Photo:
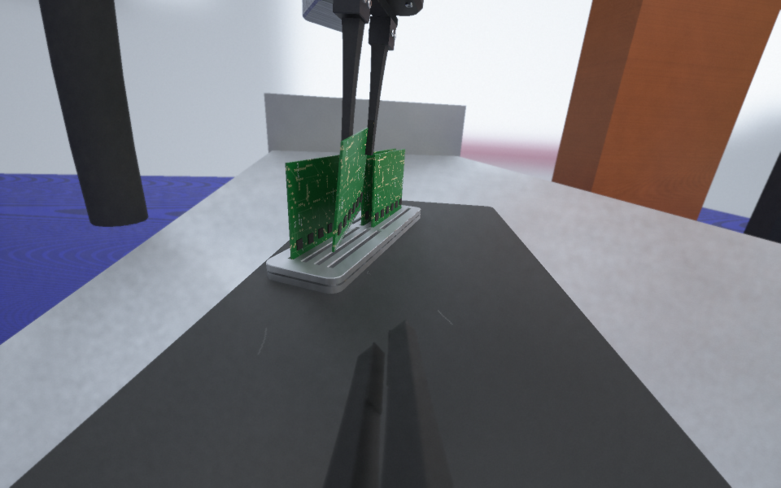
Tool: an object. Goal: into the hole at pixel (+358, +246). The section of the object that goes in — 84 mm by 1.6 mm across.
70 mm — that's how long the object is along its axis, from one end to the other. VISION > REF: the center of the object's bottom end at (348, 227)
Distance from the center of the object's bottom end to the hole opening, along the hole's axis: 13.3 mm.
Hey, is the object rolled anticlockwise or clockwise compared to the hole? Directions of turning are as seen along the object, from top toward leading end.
Anticlockwise

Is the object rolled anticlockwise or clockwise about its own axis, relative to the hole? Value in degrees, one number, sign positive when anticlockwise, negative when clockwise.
14

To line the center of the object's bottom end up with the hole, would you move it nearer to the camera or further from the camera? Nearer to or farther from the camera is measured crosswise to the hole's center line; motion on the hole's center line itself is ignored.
Nearer

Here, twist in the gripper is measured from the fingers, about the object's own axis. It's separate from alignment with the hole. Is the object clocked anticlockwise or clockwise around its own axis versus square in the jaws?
Anticlockwise

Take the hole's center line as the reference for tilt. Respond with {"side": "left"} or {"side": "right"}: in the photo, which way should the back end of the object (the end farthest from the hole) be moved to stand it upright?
{"side": "left"}

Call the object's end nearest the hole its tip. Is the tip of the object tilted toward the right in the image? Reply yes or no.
no

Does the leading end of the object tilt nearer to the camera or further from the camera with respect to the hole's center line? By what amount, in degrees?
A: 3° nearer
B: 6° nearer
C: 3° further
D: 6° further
D
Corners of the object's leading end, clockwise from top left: (358, 210), (359, 210), (334, 251), (332, 250)
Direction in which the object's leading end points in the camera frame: [-0.14, 0.89, 0.44]
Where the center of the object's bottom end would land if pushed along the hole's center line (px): (348, 244)
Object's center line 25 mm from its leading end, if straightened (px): (348, 195)
